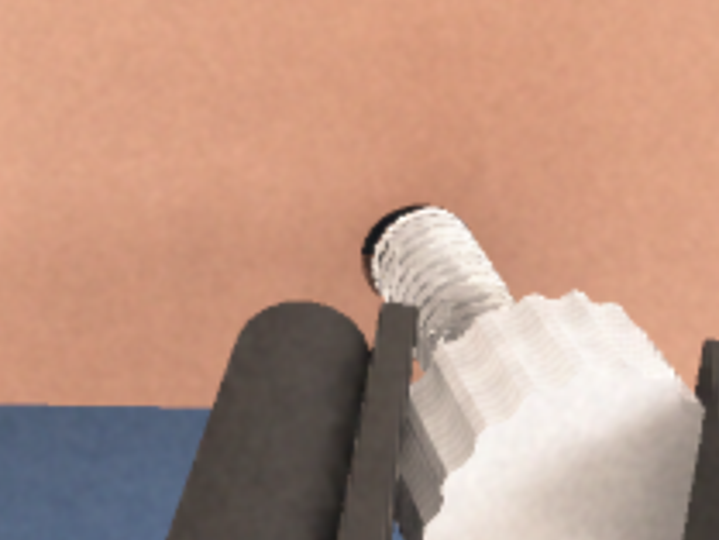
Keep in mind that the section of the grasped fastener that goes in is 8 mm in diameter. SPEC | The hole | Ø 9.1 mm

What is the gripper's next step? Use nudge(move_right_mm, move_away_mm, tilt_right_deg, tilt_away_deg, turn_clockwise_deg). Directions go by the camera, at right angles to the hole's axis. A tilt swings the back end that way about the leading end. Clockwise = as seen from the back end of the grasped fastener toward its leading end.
nudge(-0.1, 1.3, -19, -2, 0)
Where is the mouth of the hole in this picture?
(419, 257)
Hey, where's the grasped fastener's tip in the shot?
(419, 252)
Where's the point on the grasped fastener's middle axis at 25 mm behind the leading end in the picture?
(558, 482)
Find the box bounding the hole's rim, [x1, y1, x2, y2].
[360, 205, 477, 308]
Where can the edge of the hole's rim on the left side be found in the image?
(360, 259)
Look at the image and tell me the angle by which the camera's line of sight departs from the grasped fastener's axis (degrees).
39°
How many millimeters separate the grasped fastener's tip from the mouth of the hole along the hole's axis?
1.3 mm
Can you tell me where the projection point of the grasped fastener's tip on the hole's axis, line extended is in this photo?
(419, 267)
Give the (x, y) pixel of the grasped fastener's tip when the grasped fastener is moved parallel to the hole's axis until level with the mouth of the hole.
(419, 242)
